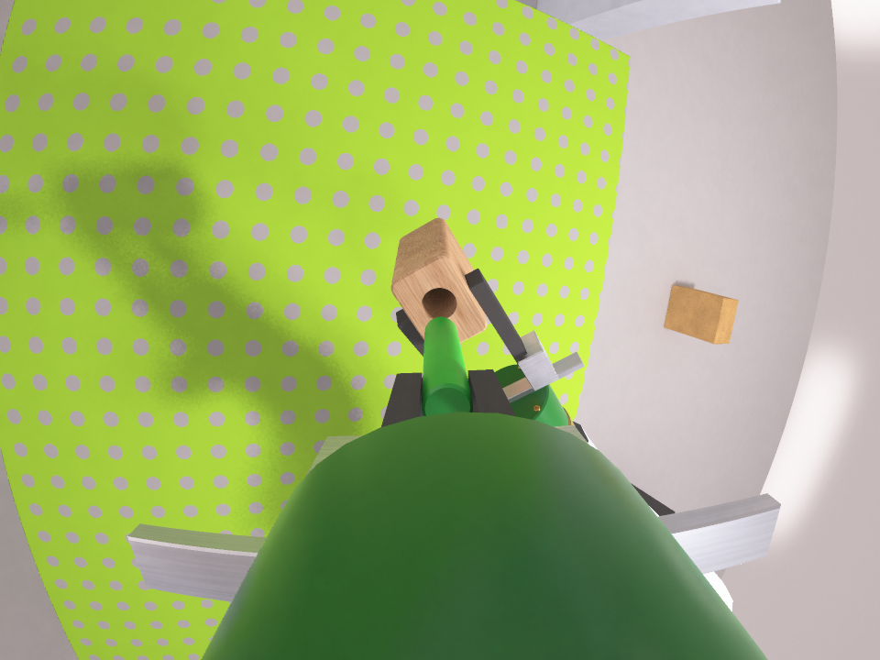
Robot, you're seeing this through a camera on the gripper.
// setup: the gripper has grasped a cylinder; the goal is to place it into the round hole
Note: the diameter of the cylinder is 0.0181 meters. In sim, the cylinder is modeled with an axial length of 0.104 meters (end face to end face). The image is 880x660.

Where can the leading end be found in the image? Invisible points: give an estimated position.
(440, 332)
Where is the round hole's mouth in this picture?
(439, 304)
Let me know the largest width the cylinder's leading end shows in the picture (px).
28 px
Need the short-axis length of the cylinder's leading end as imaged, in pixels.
27 px
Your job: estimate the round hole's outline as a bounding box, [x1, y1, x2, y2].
[421, 288, 456, 319]
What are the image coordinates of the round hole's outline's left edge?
(421, 305)
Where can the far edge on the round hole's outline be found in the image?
(440, 320)
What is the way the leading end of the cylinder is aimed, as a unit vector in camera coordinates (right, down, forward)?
[-0.02, -0.25, 0.97]
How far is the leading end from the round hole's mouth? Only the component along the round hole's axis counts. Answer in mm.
23.4 mm
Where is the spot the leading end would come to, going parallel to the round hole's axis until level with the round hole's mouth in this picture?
(439, 313)
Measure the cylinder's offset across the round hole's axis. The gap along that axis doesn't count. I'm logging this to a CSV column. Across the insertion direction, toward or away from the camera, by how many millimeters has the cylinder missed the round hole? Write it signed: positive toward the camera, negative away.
-6.5
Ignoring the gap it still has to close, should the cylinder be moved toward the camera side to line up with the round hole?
Yes
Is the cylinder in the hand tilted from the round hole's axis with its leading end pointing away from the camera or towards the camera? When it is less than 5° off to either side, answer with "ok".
Away
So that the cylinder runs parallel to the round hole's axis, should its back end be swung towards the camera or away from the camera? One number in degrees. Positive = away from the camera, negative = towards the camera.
13.1
